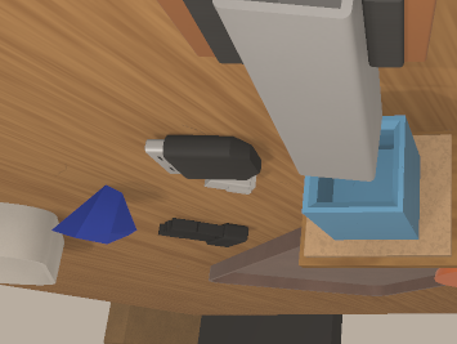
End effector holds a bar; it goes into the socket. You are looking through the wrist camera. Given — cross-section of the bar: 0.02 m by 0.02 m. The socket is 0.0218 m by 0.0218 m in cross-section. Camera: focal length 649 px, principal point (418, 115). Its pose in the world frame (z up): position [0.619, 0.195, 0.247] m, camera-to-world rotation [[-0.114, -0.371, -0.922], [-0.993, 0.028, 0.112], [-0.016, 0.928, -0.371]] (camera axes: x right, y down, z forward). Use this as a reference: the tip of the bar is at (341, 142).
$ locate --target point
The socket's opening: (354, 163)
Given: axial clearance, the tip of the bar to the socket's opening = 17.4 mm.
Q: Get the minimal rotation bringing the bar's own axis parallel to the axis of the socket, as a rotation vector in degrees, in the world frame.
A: [0, 0, 8]
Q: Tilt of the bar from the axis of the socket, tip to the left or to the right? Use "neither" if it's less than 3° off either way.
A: Left
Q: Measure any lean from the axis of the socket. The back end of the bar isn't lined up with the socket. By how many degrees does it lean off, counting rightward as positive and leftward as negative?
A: +8°
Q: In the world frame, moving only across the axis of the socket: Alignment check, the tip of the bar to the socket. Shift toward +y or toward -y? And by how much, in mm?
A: 0.0 mm
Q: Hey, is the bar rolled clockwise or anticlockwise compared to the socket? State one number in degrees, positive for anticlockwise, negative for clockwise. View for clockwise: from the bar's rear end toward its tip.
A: -4
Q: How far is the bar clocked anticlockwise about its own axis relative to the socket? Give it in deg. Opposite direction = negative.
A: -4
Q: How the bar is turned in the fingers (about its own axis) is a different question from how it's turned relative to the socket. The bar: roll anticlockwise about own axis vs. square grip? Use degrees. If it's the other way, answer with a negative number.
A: -4
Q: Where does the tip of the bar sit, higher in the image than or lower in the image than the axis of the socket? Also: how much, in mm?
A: 0.3 mm higher
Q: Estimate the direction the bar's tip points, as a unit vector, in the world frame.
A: [-0.99, 0.13, 0.01]
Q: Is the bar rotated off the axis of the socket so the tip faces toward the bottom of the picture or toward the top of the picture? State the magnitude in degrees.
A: 0°
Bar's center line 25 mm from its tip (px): (331, 104)
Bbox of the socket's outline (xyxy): [314, 126, 393, 200]
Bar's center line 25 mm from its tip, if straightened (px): (316, 105)
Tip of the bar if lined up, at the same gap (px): (341, 143)
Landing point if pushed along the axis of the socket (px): (354, 162)
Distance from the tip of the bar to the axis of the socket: 0.3 mm
